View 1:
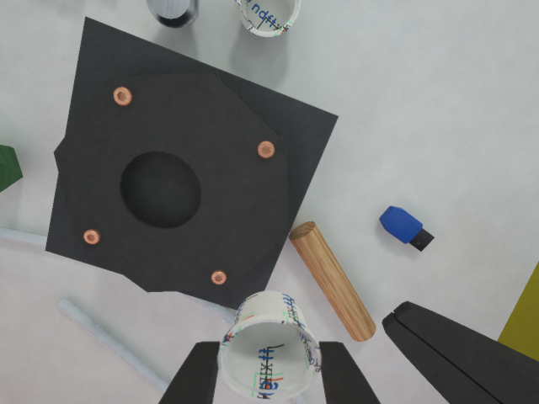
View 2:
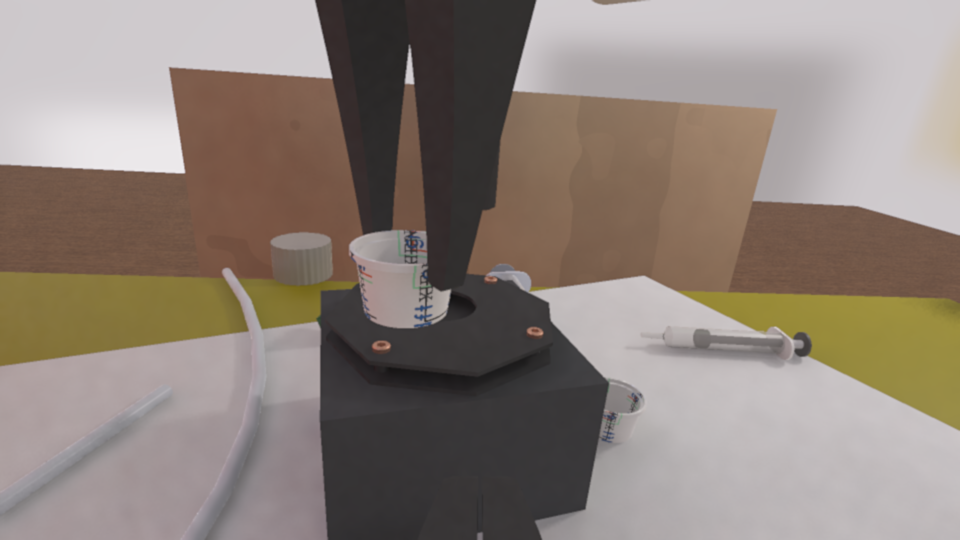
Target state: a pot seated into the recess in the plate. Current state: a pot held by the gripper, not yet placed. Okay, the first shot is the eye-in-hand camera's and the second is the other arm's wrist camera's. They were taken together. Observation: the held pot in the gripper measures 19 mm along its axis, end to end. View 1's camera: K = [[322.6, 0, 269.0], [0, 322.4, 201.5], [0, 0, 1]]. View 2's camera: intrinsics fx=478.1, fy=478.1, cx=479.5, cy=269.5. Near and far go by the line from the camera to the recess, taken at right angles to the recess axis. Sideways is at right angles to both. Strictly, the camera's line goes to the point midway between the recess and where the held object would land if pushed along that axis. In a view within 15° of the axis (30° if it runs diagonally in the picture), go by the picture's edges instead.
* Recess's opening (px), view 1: x=160, y=191
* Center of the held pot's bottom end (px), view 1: x=269, y=319
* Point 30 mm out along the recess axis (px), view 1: x=127, y=220
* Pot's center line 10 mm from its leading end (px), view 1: x=269, y=340
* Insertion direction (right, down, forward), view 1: [0.00, -0.31, 0.95]
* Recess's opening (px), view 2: x=439, y=304
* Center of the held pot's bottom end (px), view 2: x=406, y=308
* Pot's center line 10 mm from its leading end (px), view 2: x=406, y=276
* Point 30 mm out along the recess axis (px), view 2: x=441, y=234
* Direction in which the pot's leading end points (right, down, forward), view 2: [-0.06, 0.93, 0.35]
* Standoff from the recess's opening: 24.4 mm
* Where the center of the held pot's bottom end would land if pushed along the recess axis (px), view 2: x=405, y=381
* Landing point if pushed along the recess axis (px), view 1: x=269, y=281

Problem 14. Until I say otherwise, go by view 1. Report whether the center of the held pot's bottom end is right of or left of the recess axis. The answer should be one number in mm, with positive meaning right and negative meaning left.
52.7

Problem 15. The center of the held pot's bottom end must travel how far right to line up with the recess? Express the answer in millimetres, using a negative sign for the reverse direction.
-52.7

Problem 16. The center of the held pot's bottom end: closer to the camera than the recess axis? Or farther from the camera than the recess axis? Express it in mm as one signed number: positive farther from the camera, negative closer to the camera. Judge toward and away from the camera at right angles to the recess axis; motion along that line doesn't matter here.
21.7

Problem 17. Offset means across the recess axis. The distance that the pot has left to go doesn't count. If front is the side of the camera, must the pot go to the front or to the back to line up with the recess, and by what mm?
To the front, 21.7 mm.

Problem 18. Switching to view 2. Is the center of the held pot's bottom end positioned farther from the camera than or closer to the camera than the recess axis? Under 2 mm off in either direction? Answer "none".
Closer

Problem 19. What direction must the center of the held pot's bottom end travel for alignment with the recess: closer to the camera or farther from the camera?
Farther
